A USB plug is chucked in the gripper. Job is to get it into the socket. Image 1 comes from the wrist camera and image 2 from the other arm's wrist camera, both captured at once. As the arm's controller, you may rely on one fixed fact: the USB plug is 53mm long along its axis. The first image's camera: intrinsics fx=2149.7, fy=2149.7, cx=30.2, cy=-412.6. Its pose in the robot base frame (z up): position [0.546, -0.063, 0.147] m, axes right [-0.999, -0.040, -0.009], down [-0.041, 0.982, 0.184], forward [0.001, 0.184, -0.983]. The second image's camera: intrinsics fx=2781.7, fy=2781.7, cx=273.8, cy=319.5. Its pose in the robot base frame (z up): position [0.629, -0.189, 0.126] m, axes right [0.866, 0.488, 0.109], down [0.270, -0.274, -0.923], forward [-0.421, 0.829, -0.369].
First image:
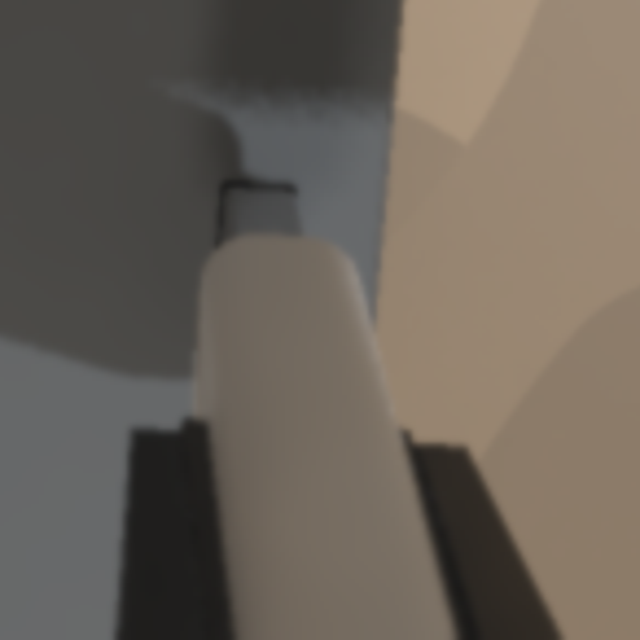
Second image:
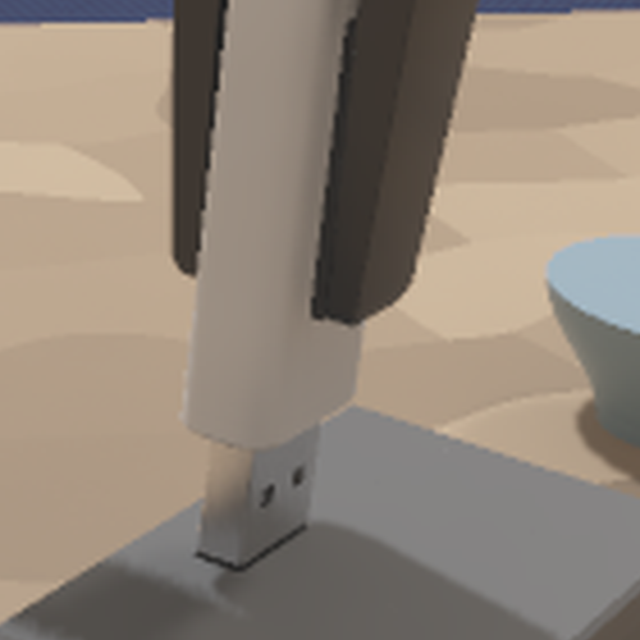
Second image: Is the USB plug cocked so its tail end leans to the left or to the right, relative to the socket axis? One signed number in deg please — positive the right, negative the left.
0
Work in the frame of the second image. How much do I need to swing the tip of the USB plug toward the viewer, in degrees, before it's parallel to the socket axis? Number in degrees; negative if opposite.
0
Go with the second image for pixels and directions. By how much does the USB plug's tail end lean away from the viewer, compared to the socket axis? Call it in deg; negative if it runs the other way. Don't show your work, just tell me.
0
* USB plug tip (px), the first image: (253, 275)
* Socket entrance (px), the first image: (252, 271)
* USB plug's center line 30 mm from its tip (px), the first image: (304, 572)
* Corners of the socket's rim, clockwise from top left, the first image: (220, 179), (298, 183), (283, 362), (207, 358)
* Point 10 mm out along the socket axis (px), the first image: (267, 354)
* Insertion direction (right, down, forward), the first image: [0.01, -0.18, 0.98]
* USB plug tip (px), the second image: (253, 537)
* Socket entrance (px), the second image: (252, 539)
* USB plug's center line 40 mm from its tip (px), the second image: (308, 99)
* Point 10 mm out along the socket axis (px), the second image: (265, 435)
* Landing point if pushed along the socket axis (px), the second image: (252, 538)
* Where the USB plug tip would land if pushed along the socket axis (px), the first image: (253, 273)
